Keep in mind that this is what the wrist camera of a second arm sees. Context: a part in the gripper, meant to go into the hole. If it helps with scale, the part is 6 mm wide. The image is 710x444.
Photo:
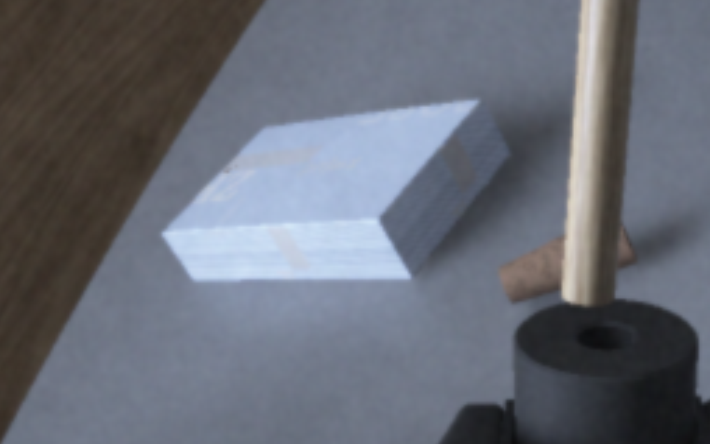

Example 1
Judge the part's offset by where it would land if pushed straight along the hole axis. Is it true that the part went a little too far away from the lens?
Yes
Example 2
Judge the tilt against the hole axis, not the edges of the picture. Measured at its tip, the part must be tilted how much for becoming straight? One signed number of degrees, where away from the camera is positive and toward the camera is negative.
+3.9°
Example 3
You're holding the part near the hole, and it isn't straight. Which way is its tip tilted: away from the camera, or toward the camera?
toward
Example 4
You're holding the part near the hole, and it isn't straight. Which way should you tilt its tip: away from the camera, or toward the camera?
away
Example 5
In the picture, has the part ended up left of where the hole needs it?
Yes
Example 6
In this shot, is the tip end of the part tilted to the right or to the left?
It's tilted to the left.
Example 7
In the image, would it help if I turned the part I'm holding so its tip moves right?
Yes
